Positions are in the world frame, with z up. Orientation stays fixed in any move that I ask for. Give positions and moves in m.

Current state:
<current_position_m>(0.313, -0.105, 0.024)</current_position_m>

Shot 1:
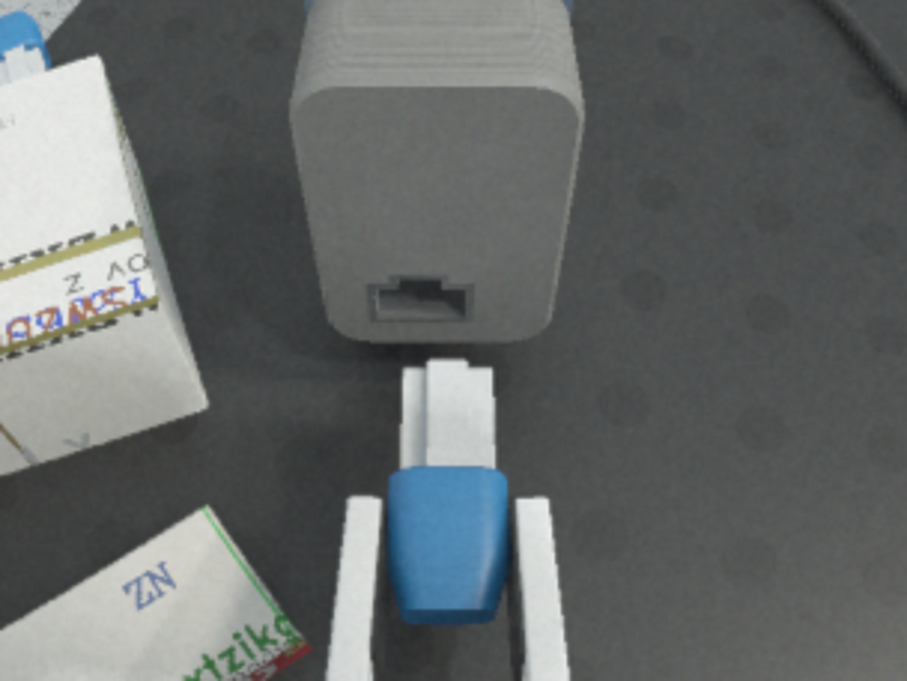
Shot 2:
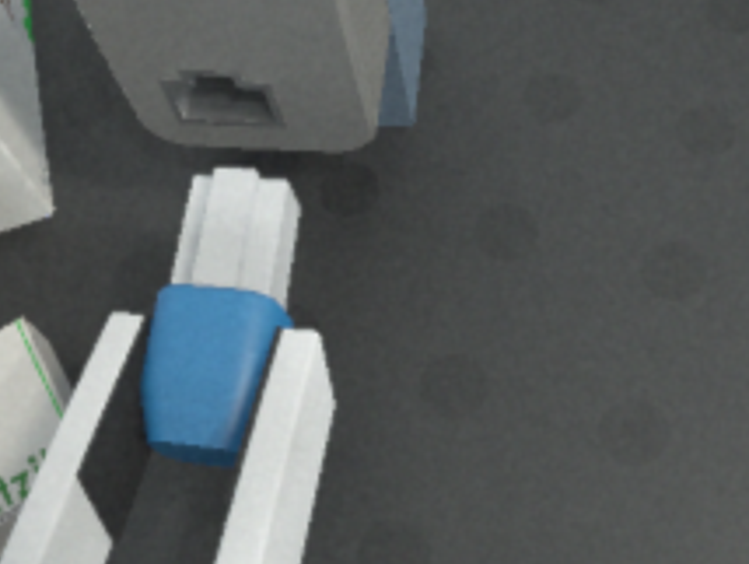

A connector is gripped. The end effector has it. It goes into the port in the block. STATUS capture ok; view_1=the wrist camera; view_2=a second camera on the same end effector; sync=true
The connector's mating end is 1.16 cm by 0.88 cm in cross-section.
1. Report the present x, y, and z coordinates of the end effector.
(0.313, -0.105, 0.024)
